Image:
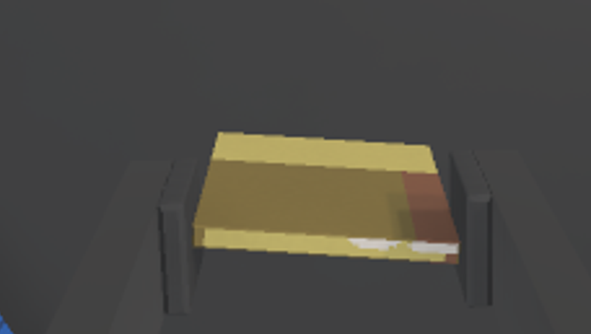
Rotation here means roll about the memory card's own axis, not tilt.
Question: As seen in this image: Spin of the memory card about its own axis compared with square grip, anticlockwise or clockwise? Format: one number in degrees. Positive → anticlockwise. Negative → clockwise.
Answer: -6
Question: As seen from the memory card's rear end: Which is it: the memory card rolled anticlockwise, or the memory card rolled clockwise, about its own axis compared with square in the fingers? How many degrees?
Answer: clockwise, 6°
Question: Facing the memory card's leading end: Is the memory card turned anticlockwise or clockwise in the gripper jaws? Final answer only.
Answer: anticlockwise
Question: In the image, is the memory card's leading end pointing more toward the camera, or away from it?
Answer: away
